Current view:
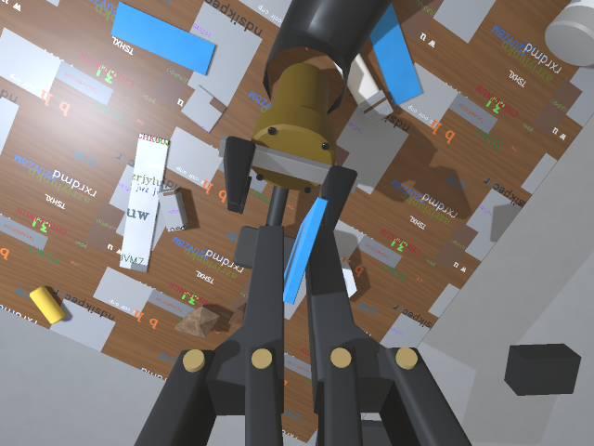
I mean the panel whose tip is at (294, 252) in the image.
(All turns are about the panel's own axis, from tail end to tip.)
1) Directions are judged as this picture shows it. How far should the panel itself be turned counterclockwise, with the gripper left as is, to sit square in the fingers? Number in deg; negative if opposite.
19

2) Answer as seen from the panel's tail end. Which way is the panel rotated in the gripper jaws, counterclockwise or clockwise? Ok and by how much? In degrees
Clockwise, 19°

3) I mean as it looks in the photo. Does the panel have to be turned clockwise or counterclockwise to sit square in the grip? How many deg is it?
Counterclockwise, 19°
